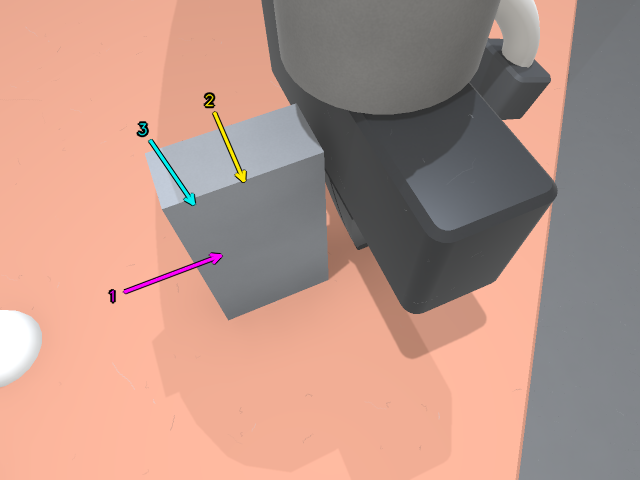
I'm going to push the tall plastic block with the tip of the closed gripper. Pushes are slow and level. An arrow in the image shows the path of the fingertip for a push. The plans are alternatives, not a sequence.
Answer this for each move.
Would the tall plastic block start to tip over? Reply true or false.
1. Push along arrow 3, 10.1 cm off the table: true
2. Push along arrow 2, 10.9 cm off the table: true
